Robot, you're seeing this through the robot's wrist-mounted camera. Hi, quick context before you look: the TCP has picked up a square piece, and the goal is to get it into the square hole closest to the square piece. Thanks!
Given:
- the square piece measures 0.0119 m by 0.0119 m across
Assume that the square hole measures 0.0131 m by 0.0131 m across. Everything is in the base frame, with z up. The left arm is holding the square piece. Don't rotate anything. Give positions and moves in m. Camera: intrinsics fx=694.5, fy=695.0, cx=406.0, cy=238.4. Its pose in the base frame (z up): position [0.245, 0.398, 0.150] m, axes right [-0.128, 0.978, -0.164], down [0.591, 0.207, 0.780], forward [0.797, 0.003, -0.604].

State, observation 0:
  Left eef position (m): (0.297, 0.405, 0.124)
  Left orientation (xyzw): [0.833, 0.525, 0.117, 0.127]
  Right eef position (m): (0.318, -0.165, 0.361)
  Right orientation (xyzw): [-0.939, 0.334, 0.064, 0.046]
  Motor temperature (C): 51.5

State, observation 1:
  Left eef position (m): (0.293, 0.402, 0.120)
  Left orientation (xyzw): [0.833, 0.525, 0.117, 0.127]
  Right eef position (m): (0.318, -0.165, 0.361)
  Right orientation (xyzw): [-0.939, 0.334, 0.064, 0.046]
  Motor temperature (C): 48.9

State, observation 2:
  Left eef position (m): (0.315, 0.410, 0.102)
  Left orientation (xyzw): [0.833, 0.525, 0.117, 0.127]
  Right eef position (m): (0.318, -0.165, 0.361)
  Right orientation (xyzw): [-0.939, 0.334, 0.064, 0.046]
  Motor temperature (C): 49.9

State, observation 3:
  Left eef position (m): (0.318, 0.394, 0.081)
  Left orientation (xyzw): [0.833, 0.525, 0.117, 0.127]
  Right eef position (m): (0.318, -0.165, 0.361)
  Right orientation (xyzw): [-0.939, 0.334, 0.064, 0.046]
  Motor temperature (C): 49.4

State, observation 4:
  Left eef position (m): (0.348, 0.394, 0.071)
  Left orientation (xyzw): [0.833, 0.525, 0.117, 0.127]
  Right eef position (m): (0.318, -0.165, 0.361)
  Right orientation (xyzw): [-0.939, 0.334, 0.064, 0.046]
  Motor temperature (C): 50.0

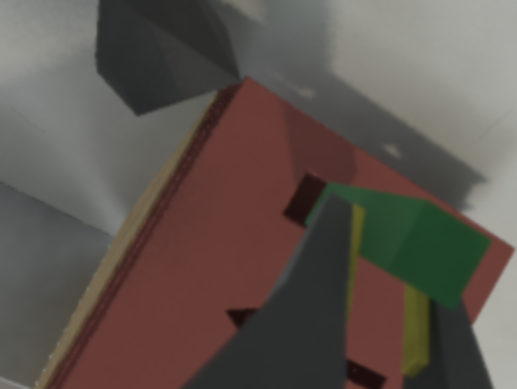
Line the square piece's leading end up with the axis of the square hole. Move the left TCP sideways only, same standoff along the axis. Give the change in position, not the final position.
(-0.002, -0.004, 0.000)
